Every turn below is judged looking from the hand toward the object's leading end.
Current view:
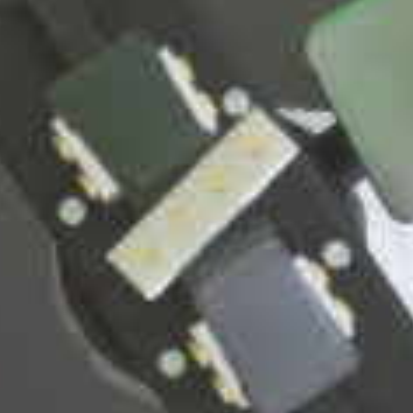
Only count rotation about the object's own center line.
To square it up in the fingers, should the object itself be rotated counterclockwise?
yes
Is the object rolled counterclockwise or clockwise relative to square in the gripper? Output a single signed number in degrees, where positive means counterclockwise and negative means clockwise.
-12
